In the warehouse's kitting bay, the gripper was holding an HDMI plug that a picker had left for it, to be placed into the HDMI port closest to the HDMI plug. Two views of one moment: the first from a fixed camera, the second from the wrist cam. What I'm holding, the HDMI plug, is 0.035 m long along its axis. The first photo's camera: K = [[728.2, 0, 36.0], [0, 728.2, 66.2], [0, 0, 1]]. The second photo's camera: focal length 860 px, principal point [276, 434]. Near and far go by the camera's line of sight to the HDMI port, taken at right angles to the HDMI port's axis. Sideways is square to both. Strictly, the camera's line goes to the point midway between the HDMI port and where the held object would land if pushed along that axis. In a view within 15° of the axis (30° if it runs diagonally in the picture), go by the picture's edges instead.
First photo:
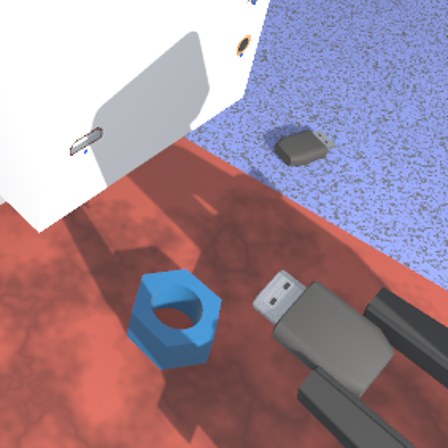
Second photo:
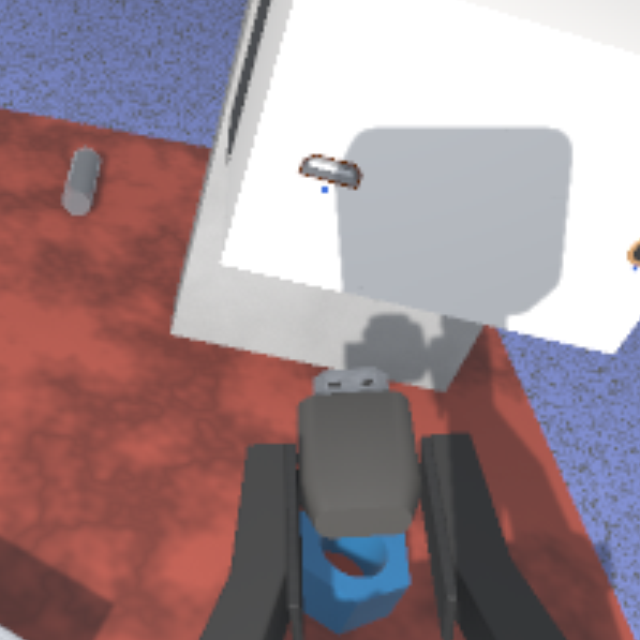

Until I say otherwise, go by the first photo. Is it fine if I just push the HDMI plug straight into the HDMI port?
No. Roll the HDMI plug 20° clockwise, as seen from its tail end. Then slide it straight in.
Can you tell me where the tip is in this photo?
[267, 286]
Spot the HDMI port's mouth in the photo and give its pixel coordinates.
[86, 140]
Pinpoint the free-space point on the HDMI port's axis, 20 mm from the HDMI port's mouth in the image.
[126, 173]
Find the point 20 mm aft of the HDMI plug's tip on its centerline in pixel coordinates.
[327, 334]
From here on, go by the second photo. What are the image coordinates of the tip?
[350, 377]
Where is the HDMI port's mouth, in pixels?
[331, 170]
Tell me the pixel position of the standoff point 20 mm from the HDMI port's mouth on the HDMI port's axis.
[335, 213]
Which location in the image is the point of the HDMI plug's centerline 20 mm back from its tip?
[356, 454]
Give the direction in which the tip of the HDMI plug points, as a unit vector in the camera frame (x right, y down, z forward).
[0.00, -0.72, 0.69]
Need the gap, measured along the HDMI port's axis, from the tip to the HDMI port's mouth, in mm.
78.0
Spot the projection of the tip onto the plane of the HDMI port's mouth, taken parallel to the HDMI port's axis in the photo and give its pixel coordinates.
[331, 169]
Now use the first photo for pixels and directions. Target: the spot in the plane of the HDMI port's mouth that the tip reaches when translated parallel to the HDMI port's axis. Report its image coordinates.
[86, 140]
